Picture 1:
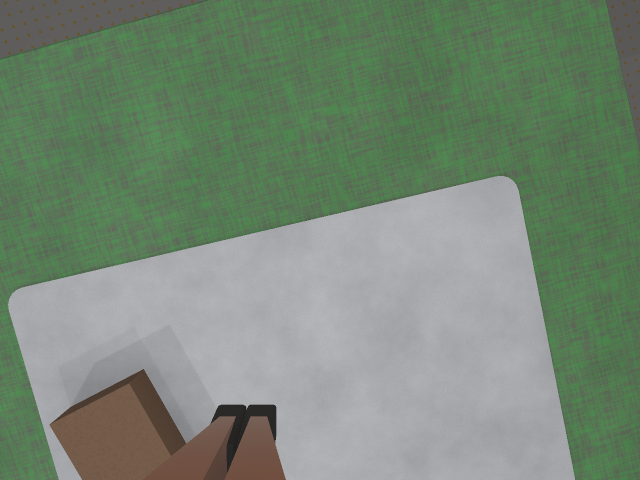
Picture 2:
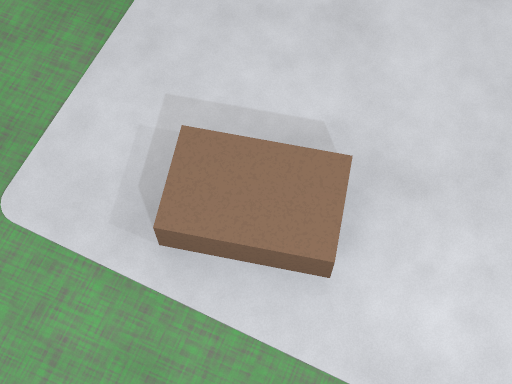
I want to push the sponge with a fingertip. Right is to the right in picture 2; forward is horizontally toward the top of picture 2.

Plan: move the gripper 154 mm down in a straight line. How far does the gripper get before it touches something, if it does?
All the way
